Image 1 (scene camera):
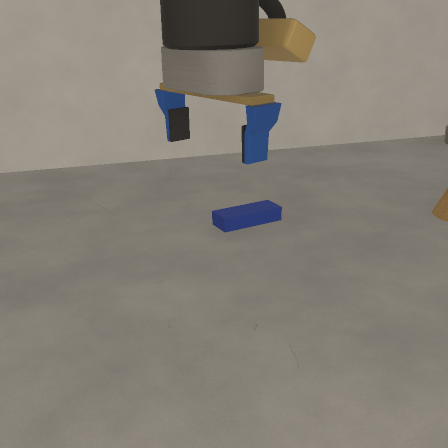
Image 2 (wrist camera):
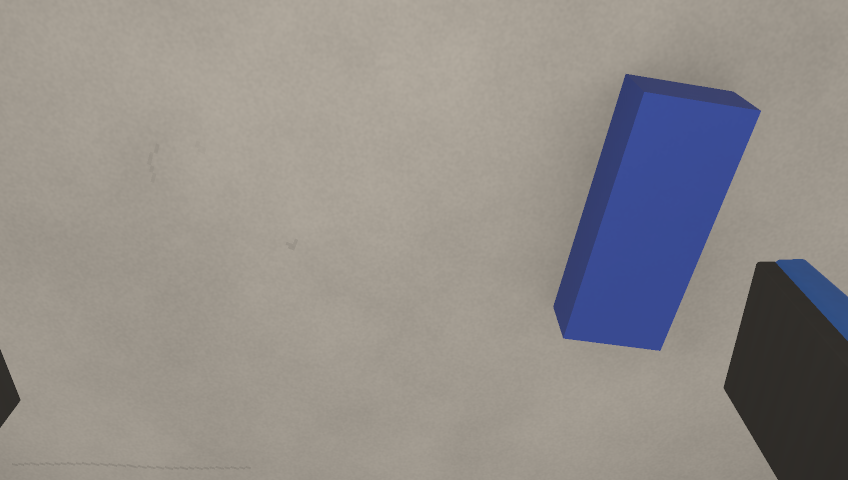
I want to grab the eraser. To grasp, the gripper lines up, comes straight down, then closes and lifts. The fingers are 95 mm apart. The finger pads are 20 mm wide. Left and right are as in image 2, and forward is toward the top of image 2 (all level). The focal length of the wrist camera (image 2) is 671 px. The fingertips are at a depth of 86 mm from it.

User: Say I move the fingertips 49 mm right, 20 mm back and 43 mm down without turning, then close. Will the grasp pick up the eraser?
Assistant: Yes
